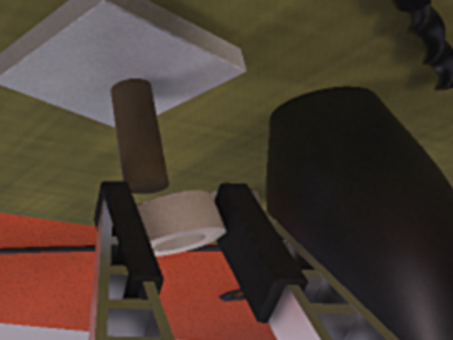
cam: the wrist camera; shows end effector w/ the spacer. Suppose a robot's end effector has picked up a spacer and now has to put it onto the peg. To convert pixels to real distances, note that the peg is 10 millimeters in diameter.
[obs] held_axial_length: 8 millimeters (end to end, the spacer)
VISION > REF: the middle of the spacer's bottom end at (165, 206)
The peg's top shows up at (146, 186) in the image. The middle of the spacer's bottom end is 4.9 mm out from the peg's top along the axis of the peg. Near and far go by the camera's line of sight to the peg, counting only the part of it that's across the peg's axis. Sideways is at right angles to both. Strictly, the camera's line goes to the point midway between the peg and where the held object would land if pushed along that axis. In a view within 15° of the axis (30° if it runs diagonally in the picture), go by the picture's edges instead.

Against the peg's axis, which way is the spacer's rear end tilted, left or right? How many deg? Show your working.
Leading end at (165, 206)
10 mm back along its center line: (181, 250)
If it were straight, that would be at (173, 250)
The difference has a component of 8.2 px right
At about 4.92 px/mm, that's 8.2 / 4.92 = 1.7 mm
Its rear end leans asin(1.7 / 10) = 10° that way, so its leading end points left
So: 10° right
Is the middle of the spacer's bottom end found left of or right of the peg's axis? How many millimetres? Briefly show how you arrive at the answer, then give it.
Leading end at (165, 206), peg at (146, 186)
Gap along the axis ≈ 4.9 mm
Pushed straight on, it lands at (162, 186)
Its miss has a component of 15.7 px right
Scale that way ≈ 4.61 px/mm
Offset = 15.7 / 4.61 = 3.4 mm
So: 3.4 mm right
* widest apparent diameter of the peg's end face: 46 px
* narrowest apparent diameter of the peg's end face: 16 px
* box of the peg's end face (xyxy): [124, 178, 169, 194]
